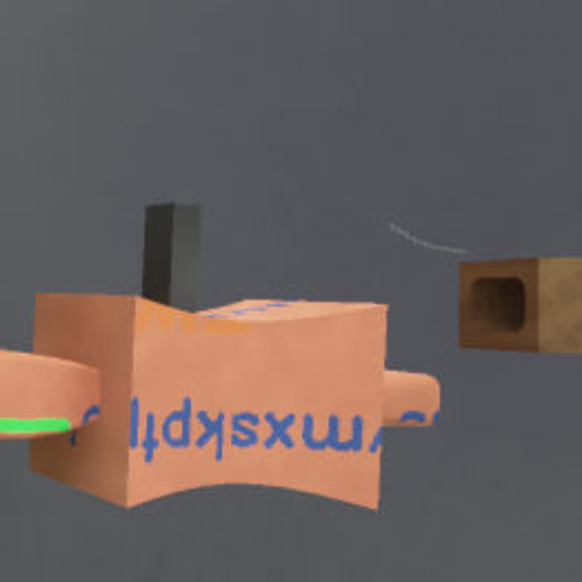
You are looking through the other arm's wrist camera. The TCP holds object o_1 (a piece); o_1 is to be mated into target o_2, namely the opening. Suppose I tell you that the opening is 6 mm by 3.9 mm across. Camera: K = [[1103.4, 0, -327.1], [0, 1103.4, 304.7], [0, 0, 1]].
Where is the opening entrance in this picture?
(496, 305)

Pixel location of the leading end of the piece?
(408, 398)

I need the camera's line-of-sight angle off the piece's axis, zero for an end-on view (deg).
49

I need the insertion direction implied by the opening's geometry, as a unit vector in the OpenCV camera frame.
[1.00, 0.00, -0.07]

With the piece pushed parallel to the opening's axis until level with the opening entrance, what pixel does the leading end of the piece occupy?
(492, 398)

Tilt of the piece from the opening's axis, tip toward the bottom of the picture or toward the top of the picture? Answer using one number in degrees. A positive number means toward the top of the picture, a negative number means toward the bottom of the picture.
-1

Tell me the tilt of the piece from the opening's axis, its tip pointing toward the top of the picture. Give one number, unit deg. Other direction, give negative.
-1

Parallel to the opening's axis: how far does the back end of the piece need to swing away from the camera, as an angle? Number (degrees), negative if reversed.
11

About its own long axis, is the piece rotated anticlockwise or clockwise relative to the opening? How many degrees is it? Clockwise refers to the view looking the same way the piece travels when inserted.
1 degree clockwise

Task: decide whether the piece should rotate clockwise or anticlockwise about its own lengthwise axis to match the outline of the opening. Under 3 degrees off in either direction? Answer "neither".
neither

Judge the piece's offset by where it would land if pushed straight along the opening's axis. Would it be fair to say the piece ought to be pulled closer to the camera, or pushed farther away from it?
pulled

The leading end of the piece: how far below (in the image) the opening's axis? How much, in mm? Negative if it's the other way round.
6.7

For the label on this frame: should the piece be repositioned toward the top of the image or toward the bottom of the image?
Top
